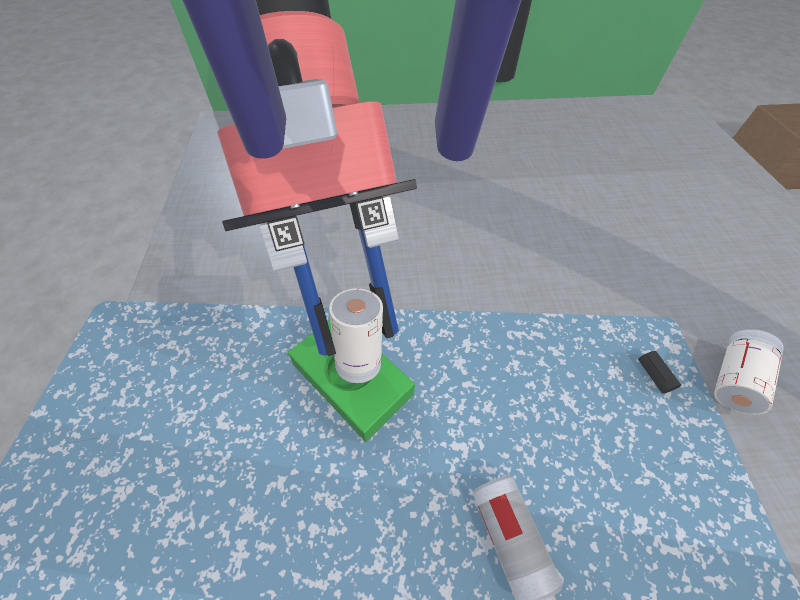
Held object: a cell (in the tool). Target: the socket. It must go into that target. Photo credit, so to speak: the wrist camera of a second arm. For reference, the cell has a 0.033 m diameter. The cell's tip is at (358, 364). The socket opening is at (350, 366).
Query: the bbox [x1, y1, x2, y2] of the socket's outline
[327, 346, 372, 388]

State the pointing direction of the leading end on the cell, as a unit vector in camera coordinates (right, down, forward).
[-0.06, 0.70, 0.71]

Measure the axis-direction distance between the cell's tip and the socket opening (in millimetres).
13 mm

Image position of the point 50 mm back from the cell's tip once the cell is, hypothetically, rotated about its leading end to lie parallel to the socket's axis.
(352, 328)

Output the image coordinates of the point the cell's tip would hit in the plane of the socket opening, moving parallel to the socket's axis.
(359, 371)

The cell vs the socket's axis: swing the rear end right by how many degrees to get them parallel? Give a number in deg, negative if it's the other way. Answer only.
-5

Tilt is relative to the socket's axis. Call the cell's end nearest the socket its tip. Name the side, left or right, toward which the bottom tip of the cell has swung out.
left

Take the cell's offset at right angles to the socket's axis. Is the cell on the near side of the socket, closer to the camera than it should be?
Yes

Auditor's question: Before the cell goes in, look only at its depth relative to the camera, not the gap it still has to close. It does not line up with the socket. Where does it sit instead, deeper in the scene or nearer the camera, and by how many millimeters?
Nearer the camera, 5 mm

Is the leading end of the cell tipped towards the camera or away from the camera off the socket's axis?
towards

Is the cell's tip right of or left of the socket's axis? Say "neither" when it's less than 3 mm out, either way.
right

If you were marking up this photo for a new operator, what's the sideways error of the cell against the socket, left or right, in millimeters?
Right, 6 mm

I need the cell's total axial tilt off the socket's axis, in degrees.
9°
